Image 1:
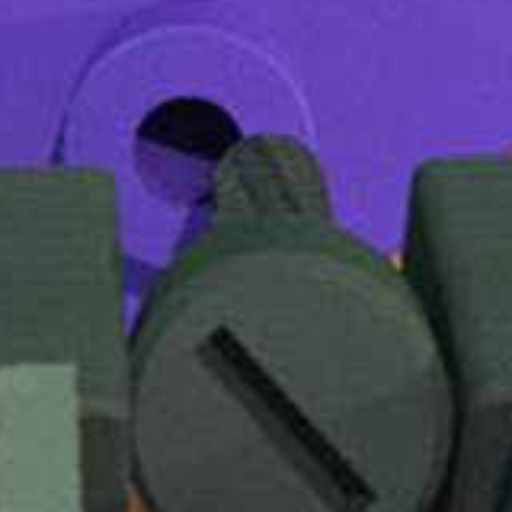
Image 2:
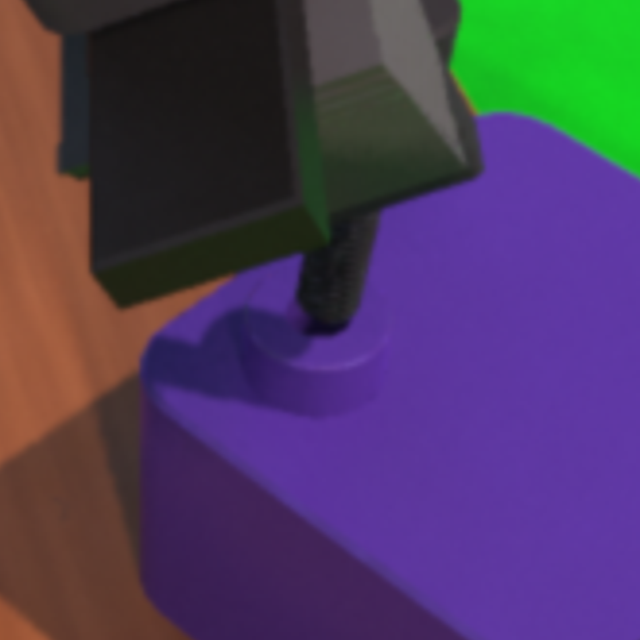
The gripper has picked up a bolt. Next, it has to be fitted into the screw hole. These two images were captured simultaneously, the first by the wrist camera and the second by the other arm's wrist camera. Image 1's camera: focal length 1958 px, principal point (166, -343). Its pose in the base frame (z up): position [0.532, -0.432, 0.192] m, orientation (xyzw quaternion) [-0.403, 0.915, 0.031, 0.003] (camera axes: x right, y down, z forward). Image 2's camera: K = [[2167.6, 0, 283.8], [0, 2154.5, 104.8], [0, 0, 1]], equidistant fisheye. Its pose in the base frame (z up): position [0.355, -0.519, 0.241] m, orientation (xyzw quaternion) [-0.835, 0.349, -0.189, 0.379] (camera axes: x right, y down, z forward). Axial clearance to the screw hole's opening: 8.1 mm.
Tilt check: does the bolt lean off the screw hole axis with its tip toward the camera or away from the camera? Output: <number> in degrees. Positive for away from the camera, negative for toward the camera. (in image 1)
5
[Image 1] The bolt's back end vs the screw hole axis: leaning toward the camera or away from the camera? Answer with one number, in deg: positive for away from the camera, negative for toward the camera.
-5
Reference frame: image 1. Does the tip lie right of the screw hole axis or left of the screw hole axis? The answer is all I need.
right
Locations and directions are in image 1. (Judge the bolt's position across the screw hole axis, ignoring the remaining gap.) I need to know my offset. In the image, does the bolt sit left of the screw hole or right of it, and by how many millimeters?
Right of it, 5.7 mm
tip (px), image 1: (269, 187)
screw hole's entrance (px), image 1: (188, 151)
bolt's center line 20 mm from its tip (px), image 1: (274, 268)
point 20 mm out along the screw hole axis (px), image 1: (182, 249)
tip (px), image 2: (327, 300)
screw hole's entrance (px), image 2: (318, 314)
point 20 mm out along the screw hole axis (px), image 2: (329, 194)
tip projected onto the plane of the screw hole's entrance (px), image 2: (323, 347)
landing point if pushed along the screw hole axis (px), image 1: (267, 151)
